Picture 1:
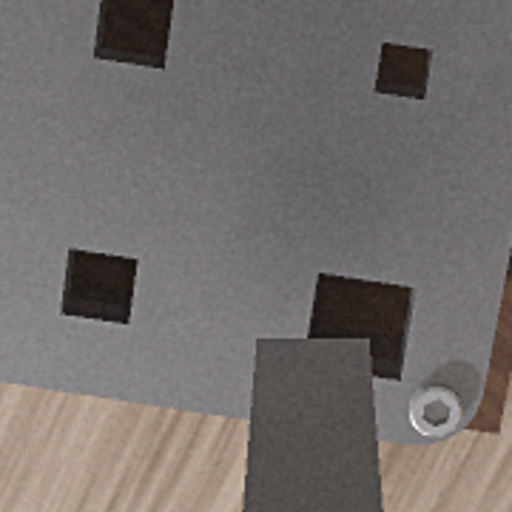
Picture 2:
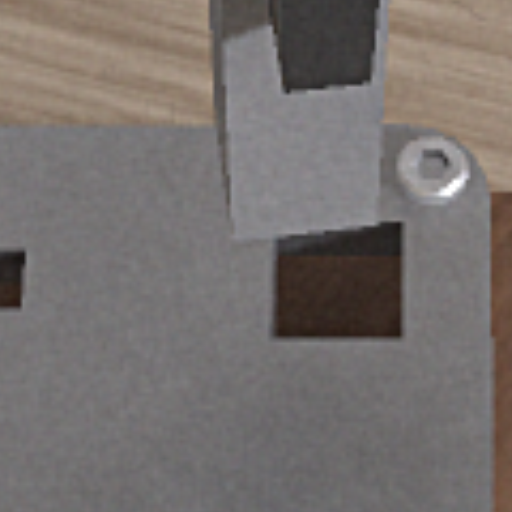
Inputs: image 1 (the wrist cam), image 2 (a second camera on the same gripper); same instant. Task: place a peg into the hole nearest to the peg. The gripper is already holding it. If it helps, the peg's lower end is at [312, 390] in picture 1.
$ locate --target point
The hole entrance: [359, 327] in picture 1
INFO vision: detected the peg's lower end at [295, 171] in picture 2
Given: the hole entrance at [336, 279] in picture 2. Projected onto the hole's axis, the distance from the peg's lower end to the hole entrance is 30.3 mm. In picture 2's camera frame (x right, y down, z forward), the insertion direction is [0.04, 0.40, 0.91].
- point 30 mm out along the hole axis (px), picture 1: [361, 419]
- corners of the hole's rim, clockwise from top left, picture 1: [318, 272], [417, 287], [400, 381], [302, 365]
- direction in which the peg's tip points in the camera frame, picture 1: [0.00, -0.28, 0.96]
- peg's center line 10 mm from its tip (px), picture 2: [295, 105]
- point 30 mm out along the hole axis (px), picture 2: [326, 113]
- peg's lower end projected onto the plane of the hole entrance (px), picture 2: [309, 333]
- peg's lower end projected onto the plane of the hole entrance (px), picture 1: [317, 301]
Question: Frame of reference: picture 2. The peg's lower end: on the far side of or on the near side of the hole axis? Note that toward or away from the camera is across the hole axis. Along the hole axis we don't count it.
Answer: near side
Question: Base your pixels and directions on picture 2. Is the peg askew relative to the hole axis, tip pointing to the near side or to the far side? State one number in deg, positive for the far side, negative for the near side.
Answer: -1.2
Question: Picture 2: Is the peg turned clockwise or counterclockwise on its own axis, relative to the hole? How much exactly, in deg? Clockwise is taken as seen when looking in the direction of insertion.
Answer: counterclockwise, 8.9°
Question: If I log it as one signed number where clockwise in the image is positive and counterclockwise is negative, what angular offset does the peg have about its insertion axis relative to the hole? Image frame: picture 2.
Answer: -8.9°
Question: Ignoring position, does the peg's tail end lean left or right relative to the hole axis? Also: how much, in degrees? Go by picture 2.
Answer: right, 2.5°
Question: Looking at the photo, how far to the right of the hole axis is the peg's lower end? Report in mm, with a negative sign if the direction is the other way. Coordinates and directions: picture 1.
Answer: -5.2
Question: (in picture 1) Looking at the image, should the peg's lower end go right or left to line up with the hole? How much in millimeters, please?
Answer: right, 5.2 mm
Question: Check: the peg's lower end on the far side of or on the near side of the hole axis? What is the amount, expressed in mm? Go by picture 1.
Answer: near side, 3.2 mm
